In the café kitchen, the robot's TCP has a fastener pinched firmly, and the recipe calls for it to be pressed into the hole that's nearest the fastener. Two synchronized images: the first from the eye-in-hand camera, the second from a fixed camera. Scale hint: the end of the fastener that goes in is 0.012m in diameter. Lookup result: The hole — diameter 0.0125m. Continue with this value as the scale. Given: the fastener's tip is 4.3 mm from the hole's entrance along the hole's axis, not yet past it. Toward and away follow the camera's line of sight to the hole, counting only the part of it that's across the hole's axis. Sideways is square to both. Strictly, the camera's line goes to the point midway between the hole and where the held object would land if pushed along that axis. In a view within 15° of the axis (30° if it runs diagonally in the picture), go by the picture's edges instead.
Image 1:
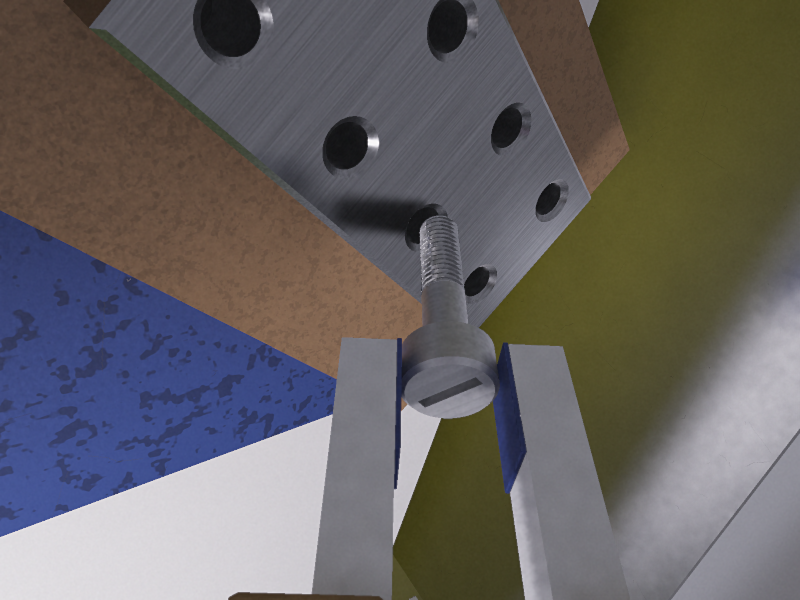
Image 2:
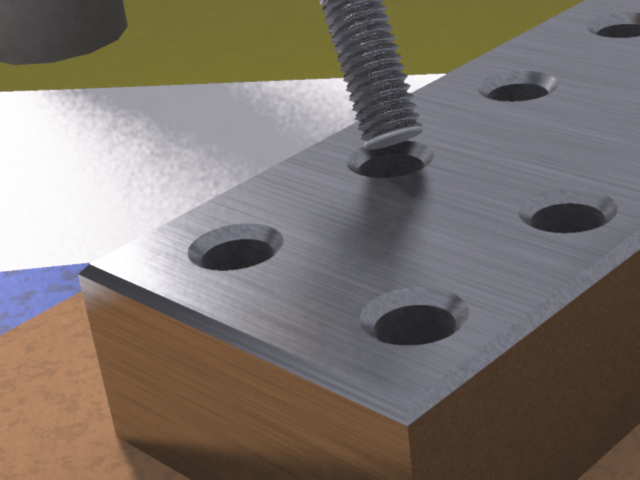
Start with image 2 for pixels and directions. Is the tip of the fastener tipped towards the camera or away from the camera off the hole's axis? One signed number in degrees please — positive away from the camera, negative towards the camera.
-33

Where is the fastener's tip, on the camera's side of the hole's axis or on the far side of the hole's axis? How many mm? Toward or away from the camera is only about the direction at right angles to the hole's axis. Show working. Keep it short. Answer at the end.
Image 2: tip at (394, 140), hole at (389, 158)
Image 1: tip at (438, 230), hole at (426, 228)
Let g be the gap along the axis, d the offset away from image 2's camera, and s the offset to the right in image 2
s ≈ 1.1 mm
In image 2 it looks 3.3 mm out along the axis: 0.91 g + 0.42 d = 3.3
In image 1 it looks 3.3 mm out along the axis: 0.71 g - 0.57 d - 0.41 s = 3.3
Solving: g = 4.2 mm, d = -1.3 mm
Final answer: camera's side, 1.3 mm

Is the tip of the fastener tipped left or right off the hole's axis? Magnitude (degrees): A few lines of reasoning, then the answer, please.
Tip at (394, 140)
20 mm back along its center line: (363, 38)
If it were straight, that would be at (384, 37)
The difference has a component of 21.5 px left
At about 5.49 px/mm, that's 21.5 / 5.49 = 3.9 mm
Its tail end leans asin(3.9 / 20) = 11° that way, so its tip points right
Final answer: right, 11 deg
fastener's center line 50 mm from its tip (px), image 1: (447, 356)
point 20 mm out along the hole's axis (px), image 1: (467, 257)
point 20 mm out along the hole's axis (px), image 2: (380, 58)
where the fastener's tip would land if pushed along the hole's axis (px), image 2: (396, 160)
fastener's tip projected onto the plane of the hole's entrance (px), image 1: (430, 224)
